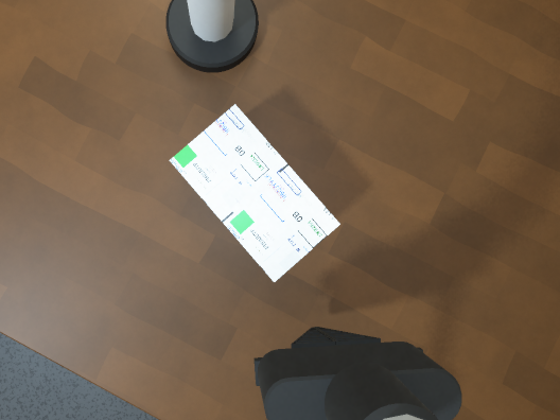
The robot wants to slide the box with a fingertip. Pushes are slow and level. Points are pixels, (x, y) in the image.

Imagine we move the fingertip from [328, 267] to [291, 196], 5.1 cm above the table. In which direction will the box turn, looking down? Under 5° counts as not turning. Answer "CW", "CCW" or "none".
CCW
